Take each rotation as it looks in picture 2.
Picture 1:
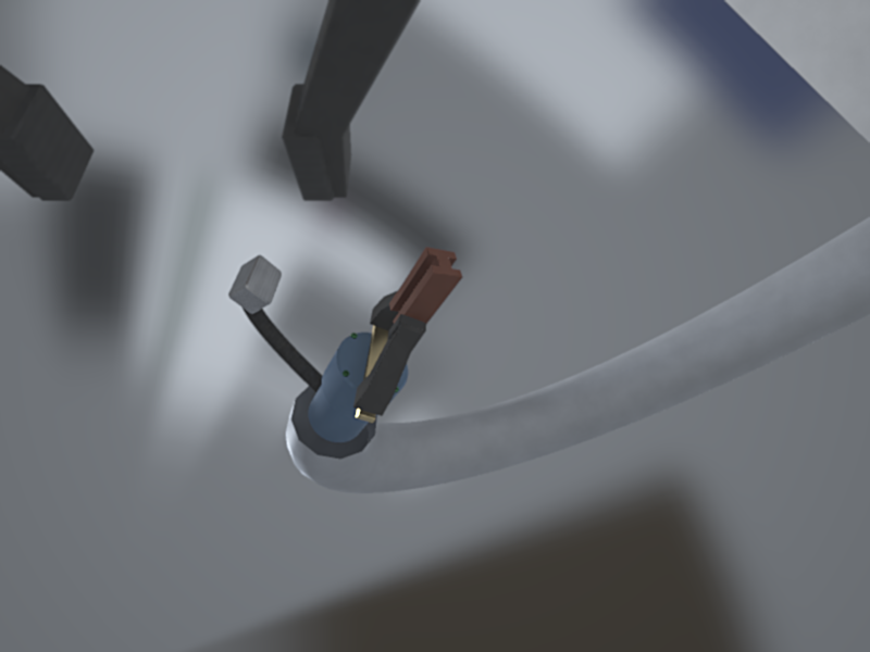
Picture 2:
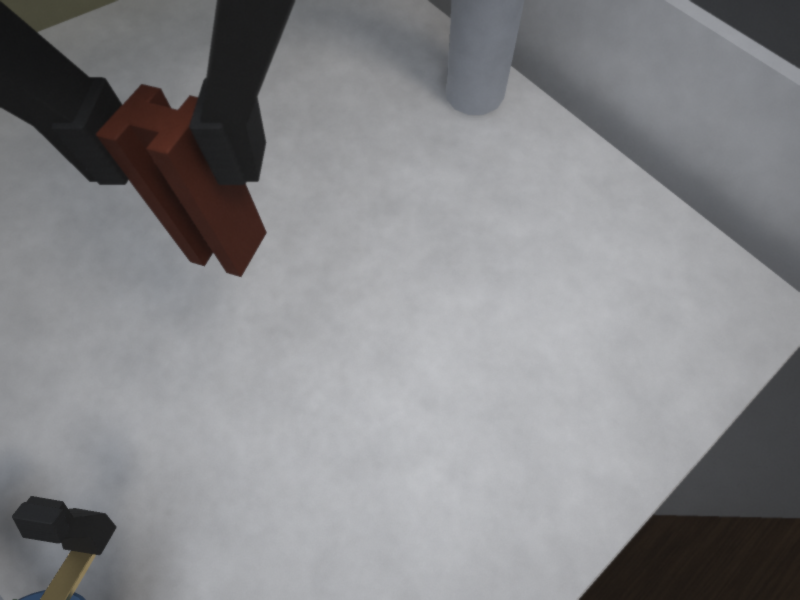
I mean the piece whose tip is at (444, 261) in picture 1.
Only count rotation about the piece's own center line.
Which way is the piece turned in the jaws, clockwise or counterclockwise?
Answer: clockwise
